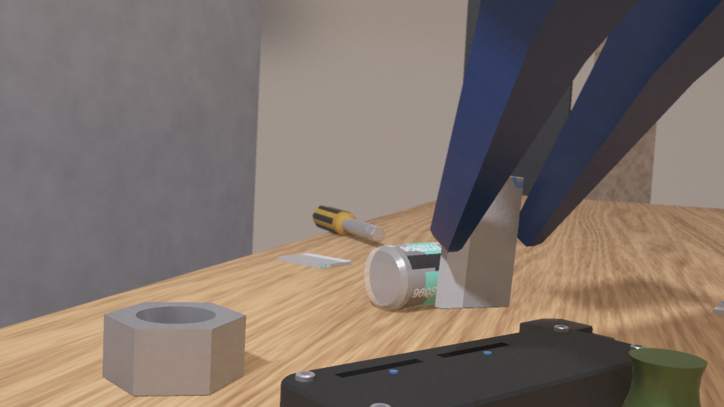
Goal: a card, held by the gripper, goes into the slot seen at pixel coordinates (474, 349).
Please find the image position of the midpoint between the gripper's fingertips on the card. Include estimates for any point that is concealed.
[485, 241]
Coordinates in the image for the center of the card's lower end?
[473, 307]
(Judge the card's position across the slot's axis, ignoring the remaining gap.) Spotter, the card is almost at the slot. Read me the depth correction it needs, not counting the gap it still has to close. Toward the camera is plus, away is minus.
-12 mm
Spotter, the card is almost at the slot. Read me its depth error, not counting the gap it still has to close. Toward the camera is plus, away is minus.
+12 mm
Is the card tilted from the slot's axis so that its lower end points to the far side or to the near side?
Near side
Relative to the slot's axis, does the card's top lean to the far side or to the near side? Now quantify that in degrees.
Far side, 3.3°
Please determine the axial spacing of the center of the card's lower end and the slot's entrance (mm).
13 mm
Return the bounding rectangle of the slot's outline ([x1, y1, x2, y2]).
[435, 342, 510, 357]
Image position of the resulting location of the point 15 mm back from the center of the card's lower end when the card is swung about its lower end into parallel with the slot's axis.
[477, 244]
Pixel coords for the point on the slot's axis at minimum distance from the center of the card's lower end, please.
[477, 298]
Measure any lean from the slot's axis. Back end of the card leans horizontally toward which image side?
Right
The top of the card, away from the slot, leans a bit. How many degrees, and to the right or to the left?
2.9° to the right
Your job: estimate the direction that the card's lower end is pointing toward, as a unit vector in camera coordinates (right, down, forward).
[-0.11, 0.99, 0.03]
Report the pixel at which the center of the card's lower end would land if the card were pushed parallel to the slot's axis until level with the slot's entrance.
[469, 361]
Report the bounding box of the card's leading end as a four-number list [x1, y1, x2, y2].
[434, 305, 509, 309]
